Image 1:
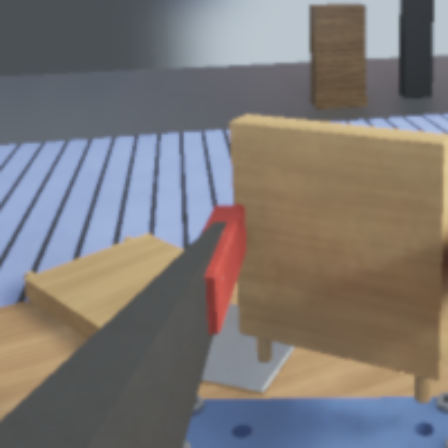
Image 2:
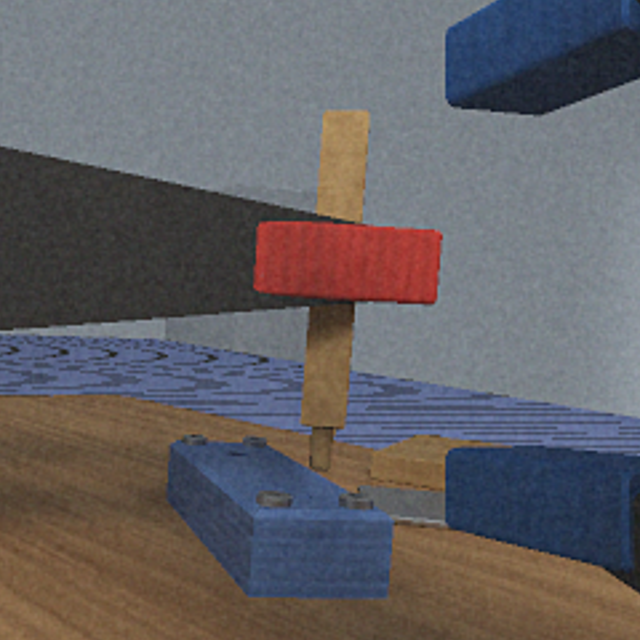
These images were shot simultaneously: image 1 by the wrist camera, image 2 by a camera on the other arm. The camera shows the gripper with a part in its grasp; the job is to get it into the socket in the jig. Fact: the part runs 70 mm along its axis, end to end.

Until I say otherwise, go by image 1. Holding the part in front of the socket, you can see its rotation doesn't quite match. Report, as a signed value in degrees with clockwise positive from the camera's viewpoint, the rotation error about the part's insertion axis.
+23 degrees
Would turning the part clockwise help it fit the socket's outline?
No.
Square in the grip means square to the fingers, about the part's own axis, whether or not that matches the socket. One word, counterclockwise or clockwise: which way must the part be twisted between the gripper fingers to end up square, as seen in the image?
counterclockwise
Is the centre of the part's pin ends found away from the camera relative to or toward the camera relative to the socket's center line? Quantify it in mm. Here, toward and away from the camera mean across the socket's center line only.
Away, 13 mm
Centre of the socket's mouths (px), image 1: (333, 430)
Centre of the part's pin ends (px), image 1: (340, 379)
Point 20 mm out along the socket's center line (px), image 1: (332, 359)
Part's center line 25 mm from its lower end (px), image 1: (338, 294)
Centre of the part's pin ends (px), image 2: (323, 451)
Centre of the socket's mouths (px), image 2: (265, 473)
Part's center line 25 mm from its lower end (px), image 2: (332, 341)
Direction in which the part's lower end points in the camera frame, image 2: [-0.05, 0.99, 0.09]
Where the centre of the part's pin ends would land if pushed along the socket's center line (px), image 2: (321, 476)
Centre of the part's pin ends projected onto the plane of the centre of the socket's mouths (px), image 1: (340, 397)
